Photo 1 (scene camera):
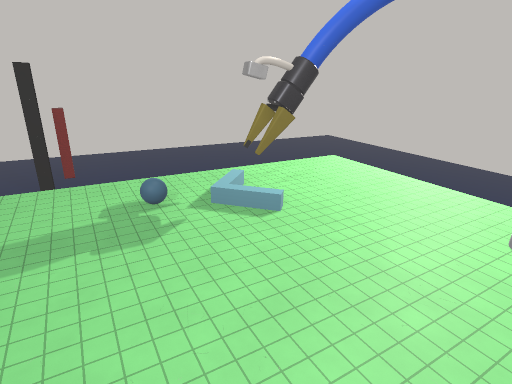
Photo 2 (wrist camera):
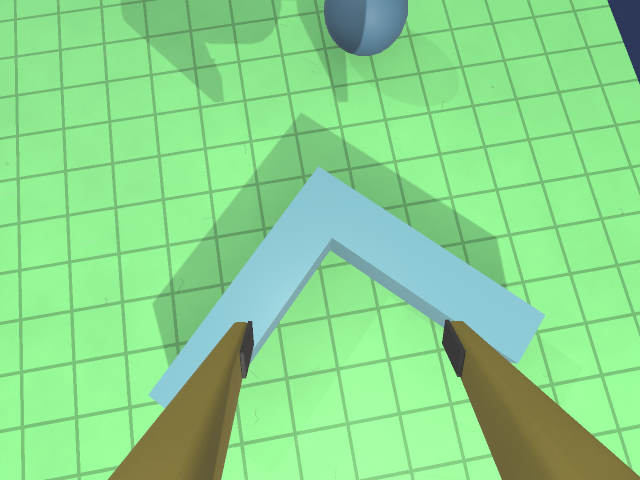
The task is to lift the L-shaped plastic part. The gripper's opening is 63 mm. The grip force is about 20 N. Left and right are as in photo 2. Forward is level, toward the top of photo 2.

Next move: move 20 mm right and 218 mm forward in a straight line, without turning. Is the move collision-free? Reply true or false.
true
